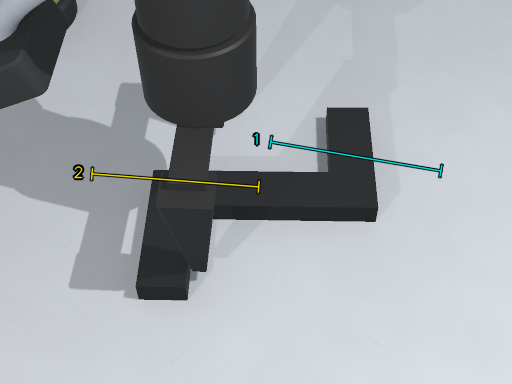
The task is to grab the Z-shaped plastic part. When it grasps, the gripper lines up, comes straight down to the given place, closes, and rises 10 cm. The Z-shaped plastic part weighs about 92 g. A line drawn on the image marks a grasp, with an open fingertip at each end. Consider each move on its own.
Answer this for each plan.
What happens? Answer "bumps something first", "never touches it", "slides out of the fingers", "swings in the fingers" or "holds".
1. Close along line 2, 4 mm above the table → bumps something first
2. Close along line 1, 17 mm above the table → never touches it
